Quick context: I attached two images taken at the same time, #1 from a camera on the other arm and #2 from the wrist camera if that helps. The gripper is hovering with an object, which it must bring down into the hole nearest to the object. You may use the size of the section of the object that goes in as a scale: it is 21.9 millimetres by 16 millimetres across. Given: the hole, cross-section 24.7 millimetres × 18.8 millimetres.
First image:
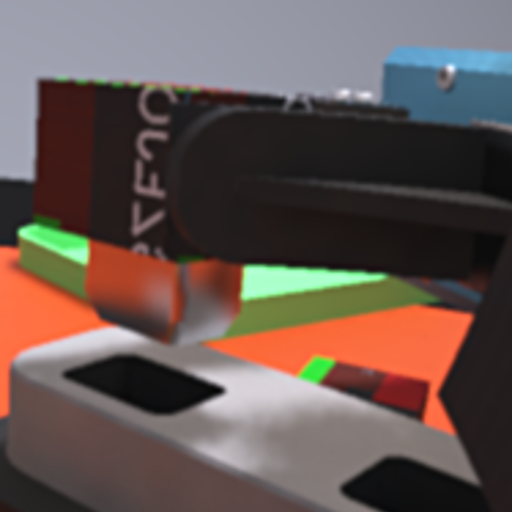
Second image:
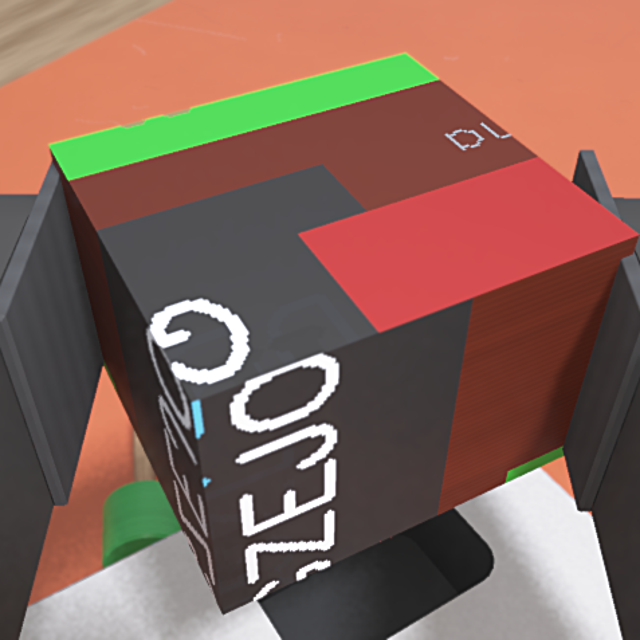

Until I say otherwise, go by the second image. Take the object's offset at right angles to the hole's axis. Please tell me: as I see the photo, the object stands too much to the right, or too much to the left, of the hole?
Too much to the left
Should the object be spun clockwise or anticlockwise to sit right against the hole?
anticlockwise
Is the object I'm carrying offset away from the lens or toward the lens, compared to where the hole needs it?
It's offset toward the lens.
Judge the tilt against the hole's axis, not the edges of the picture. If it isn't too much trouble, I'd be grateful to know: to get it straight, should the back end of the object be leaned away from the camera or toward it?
Away
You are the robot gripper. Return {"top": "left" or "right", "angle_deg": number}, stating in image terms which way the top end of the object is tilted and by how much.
{"top": "right", "angle_deg": 2}
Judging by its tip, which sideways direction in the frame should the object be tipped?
Right
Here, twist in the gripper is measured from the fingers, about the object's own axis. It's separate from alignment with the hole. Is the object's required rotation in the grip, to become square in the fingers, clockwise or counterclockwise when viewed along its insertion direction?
Clockwise
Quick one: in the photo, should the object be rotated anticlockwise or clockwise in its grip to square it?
It should be rotated clockwise in its grip.
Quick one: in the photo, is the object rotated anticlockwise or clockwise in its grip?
It's rotated anticlockwise in its grip.
